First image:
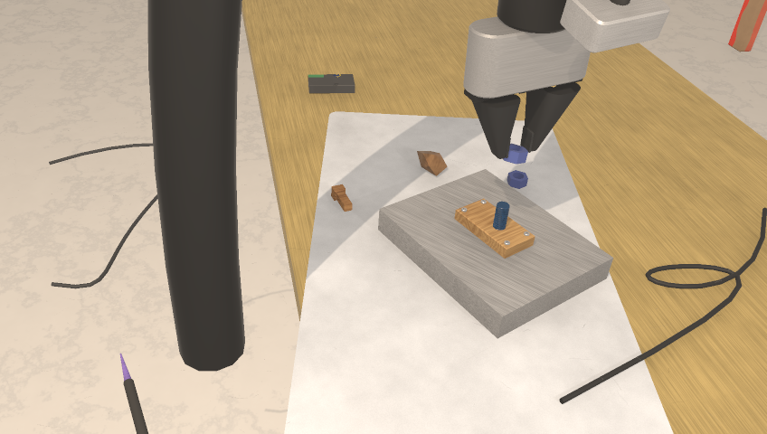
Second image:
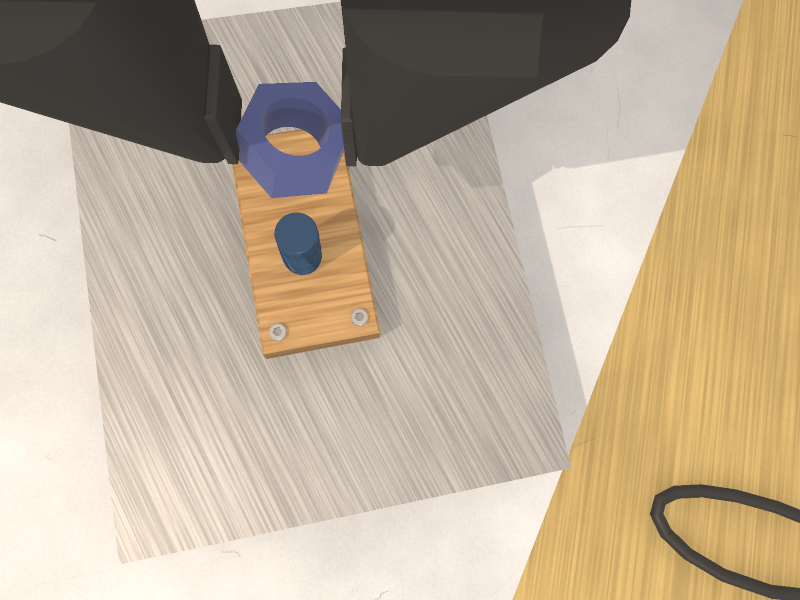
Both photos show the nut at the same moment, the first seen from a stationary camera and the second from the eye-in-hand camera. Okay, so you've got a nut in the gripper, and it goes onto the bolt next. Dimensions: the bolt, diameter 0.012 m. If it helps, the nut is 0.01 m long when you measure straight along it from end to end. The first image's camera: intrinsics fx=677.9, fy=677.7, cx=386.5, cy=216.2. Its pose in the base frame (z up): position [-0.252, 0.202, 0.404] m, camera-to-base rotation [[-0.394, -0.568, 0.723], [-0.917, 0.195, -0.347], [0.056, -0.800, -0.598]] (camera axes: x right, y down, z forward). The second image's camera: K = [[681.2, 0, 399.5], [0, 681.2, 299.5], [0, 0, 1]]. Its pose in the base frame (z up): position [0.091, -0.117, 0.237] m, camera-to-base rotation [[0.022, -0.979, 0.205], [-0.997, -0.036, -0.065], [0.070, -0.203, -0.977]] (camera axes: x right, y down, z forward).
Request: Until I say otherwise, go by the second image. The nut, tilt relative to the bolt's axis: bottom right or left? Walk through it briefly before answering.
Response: Bottom at [291, 153]
10 mm back along its center line: [295, 126]
If it were straight, that would be at [286, 132]
The difference has a component of 10.1 px right
At about 5.32 px/mm, that's 10.1 / 5.32 = 1.9 mm
Its top leans asin(1.9 / 10) = 11° that way, so its bottom points left
Answer: Left

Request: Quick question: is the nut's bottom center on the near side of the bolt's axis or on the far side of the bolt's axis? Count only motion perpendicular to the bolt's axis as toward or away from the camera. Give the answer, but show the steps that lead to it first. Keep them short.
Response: The second image: bottom at [291, 153], bolt at [296, 232]
The first image: bottom at [512, 159], bolt at [503, 204]
Let g be the gap along the axis, d the offset away from the second image's camera, and s the offset to the right in the second image
s ≈ 3.0 mm
In the second image it looks 15.6 mm out along the axis: 0.31 g + 0.95 d - 0.03 s = 15.6
In the first image it looks 39.3 mm out along the axis: 0.82 g + 0.34 d + 0.45 s = 39.3
Solving: g = 45.6 mm, d = 1.6 mm
Answer: Far side

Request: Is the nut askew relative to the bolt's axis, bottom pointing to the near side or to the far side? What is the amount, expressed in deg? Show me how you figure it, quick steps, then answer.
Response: Bottom at [291, 153]
10 mm back along its center line: [295, 126]
If it were straight, that would be at [286, 132]
The difference has a component of 4.0 px to the far side
At about 4.94 px/mm, that's 4.0 / 4.94 = 0.8 mm
Its top leans asin(0.8 / 10) = 5° that way, so its bottom points to the near side
Answer: Near side, 5°
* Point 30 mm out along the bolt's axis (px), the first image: [508, 176]
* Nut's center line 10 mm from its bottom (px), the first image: [515, 148]
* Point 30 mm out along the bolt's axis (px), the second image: [285, 192]
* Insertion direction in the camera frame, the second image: [-0.07, 0.20, 0.98]
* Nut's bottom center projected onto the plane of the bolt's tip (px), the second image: [305, 223]
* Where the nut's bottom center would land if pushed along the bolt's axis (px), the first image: [504, 202]

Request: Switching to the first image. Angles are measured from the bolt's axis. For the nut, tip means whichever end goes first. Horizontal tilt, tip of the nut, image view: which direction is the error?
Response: Left

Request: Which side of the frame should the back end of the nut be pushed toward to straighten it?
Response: Left
